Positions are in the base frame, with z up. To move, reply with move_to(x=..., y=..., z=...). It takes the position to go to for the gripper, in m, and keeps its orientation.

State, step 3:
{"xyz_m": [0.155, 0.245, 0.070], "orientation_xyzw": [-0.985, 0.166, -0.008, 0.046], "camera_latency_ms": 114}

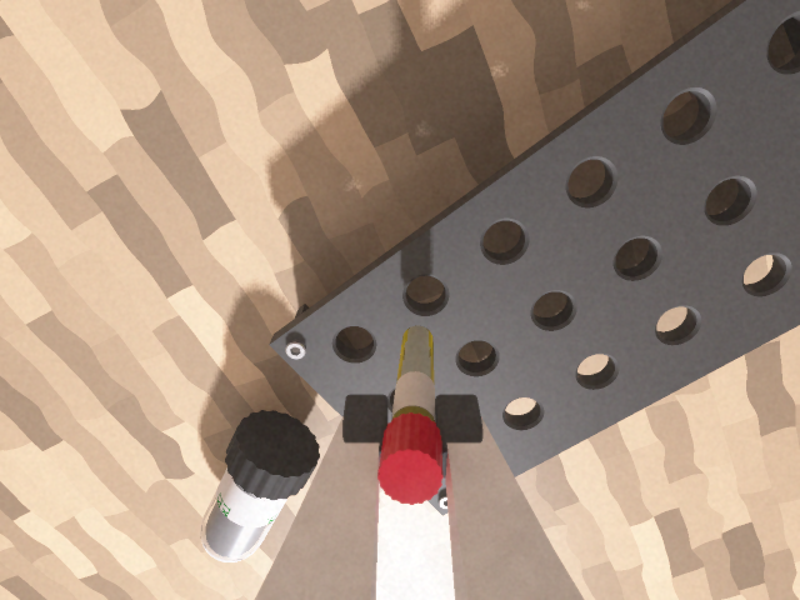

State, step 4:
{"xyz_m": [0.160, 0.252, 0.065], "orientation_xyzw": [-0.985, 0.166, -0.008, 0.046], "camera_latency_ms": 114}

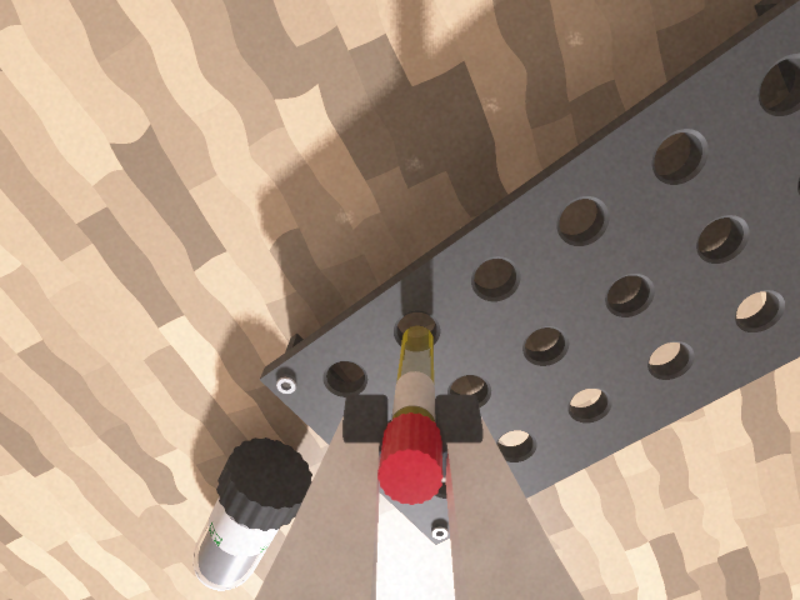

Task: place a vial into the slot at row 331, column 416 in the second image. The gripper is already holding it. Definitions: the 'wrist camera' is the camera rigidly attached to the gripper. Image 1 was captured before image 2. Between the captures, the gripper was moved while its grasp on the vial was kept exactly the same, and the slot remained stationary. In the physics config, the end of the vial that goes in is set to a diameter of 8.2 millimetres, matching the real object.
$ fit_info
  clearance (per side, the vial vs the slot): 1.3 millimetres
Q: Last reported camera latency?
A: 114 ms
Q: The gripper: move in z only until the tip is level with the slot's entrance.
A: move_to(x=0.160, y=0.252, z=0.062)
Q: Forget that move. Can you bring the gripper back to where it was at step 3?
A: move_to(x=0.155, y=0.245, z=0.070)
